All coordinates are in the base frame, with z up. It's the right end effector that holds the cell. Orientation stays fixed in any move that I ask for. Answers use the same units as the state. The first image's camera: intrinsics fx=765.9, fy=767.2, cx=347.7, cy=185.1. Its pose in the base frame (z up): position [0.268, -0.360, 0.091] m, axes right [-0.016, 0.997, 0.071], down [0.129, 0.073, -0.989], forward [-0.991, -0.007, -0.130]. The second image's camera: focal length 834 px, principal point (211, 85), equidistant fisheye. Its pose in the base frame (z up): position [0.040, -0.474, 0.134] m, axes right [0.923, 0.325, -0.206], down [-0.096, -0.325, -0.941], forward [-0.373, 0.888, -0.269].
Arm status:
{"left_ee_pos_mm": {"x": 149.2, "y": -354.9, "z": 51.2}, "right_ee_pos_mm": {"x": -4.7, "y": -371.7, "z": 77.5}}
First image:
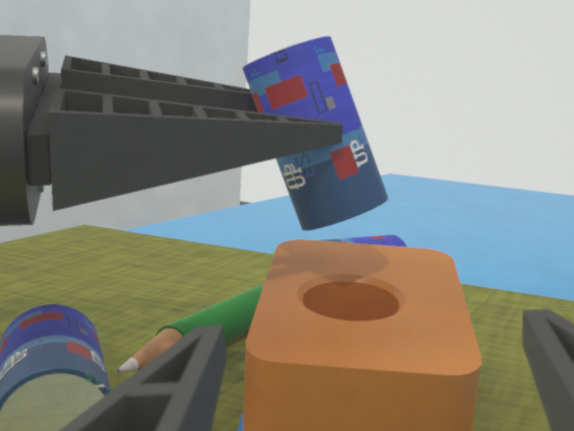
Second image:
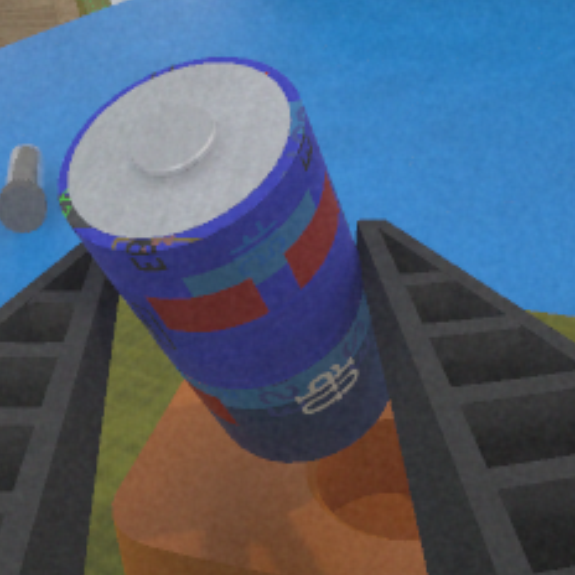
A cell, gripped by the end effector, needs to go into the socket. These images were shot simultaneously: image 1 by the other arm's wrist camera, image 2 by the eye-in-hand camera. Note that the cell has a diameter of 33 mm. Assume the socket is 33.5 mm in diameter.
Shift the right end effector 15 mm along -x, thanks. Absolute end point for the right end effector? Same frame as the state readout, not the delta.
{"x": -19.7, "y": -371.7, "z": 77.5}
